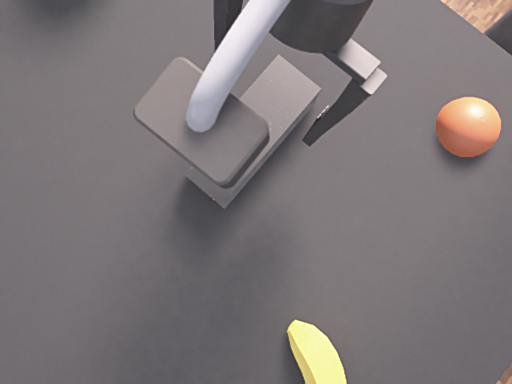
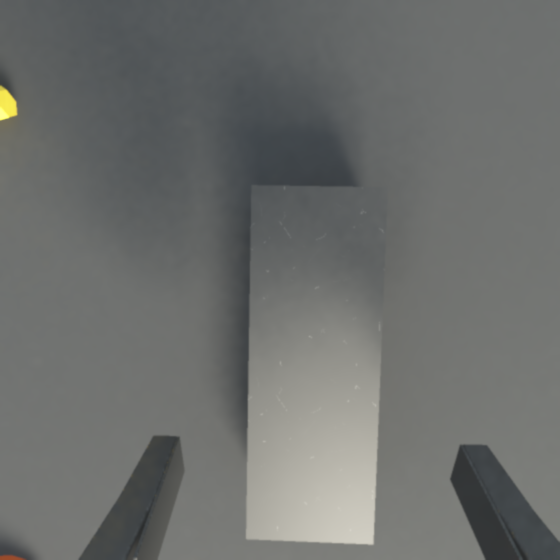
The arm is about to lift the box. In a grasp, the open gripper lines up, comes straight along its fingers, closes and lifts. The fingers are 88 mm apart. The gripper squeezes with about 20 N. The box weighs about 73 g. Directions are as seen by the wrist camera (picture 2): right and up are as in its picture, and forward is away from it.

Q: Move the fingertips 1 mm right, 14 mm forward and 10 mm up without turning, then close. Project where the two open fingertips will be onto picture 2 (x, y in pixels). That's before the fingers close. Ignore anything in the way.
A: [195, 408] and [438, 415]

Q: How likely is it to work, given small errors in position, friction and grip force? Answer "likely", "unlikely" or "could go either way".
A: unlikely
